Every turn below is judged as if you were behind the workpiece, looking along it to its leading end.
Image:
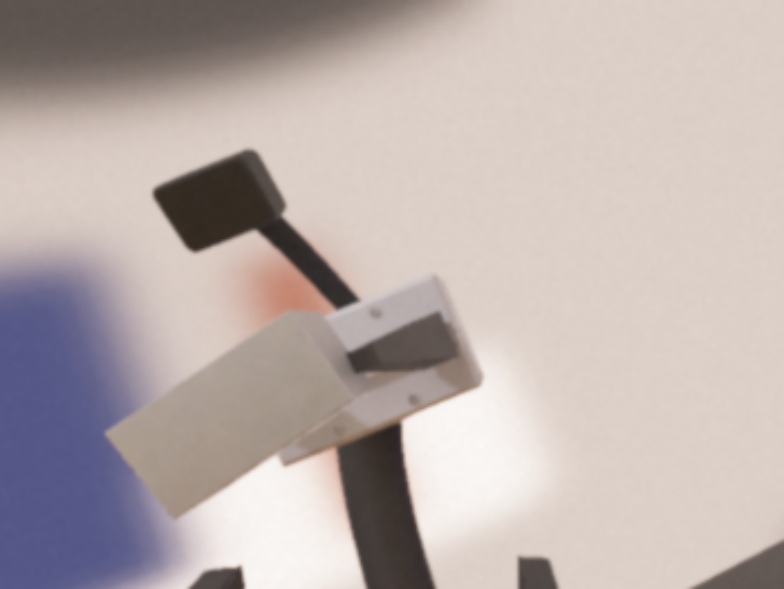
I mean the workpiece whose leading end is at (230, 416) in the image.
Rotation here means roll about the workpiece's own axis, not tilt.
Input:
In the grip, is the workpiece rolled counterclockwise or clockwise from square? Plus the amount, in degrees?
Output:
12° clockwise
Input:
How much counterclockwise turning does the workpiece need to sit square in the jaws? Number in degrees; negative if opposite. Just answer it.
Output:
12
